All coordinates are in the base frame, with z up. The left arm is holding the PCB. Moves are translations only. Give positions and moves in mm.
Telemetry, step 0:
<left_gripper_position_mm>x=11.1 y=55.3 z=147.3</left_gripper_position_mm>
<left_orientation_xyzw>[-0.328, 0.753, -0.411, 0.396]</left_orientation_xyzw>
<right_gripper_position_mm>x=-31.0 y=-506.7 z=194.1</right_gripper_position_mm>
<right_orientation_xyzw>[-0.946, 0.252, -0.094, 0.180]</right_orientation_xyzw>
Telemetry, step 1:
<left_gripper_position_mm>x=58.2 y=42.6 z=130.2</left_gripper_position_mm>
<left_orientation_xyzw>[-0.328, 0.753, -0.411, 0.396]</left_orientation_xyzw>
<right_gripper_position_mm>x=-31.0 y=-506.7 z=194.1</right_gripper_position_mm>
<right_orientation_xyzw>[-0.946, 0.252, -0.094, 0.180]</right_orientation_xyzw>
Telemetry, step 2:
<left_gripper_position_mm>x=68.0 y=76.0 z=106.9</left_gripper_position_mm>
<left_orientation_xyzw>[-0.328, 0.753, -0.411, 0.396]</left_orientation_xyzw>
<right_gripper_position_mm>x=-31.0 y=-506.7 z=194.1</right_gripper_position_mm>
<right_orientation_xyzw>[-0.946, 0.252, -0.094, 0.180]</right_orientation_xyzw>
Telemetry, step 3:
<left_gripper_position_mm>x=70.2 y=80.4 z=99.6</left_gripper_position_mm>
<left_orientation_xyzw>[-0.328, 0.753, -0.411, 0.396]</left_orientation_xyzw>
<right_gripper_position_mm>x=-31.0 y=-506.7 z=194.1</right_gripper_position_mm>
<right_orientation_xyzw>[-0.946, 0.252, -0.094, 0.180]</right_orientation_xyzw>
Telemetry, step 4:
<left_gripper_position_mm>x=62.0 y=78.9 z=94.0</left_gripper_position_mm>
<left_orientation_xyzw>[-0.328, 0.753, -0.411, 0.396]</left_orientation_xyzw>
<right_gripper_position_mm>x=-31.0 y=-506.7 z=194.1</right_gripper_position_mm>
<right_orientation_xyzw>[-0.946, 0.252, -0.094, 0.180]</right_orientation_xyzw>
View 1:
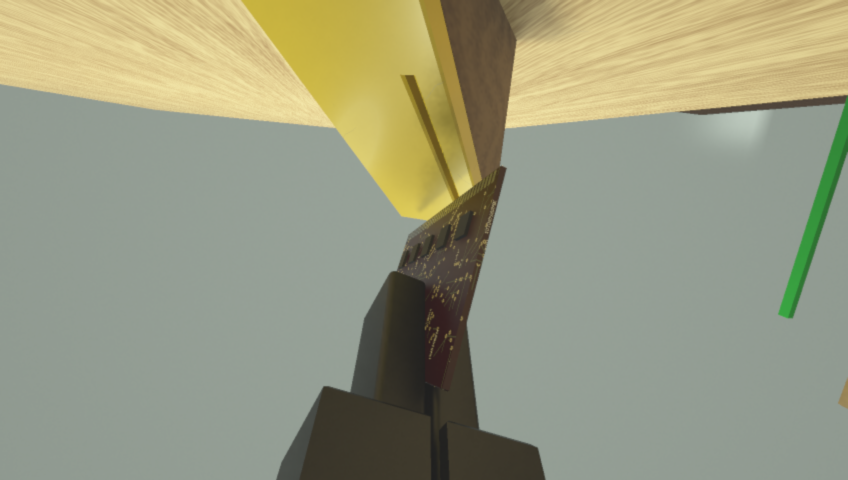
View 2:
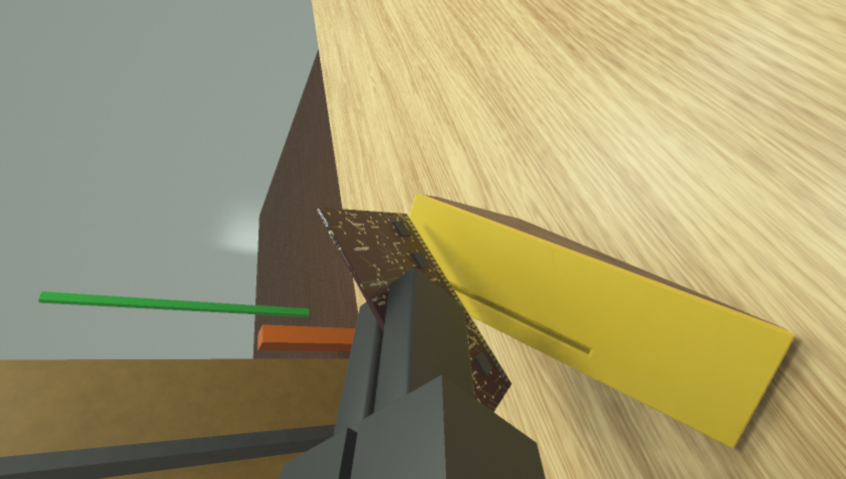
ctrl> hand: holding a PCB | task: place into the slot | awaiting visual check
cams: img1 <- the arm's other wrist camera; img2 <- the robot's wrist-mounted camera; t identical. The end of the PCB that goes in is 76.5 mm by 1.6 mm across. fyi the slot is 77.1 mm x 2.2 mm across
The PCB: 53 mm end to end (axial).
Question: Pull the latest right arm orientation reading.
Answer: [-0.946, 0.252, -0.094, 0.180]

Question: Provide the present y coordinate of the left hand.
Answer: 78.9 mm
